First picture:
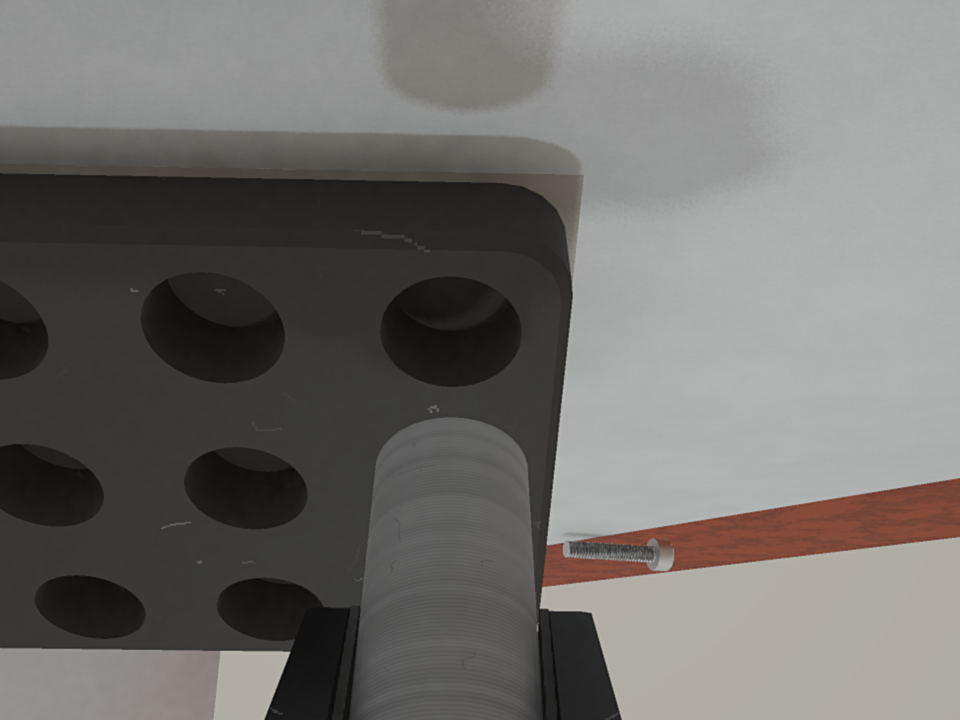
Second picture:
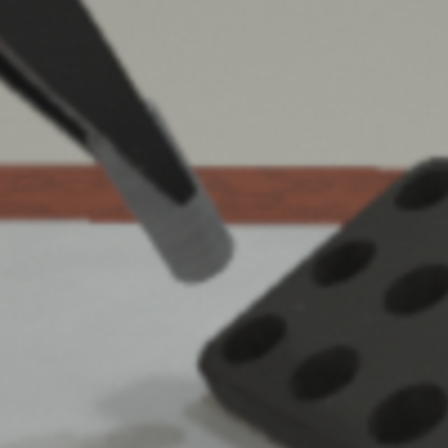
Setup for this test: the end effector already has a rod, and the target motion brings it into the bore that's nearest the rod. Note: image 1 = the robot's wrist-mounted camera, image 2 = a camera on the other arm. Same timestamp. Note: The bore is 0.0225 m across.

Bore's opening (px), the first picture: (451, 334)
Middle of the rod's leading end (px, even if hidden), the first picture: (451, 461)
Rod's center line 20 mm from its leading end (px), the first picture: (449, 583)
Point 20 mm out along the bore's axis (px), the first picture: (447, 422)
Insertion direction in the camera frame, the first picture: [0.00, -0.65, 0.76]
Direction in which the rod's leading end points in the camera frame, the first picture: [-0.01, -0.64, 0.77]
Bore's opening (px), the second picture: (253, 338)
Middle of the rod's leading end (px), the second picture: (207, 265)
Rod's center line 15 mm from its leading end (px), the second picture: (181, 222)
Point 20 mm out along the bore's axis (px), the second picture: (223, 287)
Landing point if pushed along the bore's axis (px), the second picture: (251, 339)
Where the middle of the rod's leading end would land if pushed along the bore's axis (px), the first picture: (456, 332)
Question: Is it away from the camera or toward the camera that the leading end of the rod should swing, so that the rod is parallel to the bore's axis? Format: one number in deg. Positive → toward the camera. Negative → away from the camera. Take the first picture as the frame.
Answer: +0.4
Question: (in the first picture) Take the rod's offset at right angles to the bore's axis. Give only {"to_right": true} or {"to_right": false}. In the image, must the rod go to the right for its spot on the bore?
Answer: {"to_right": false}
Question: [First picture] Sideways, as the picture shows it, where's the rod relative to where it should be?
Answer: Too far right
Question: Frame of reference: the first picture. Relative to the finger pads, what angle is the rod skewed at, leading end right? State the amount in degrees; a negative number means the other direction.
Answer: -0.8
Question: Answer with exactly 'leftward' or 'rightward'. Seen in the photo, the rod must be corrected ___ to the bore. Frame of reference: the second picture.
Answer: rightward
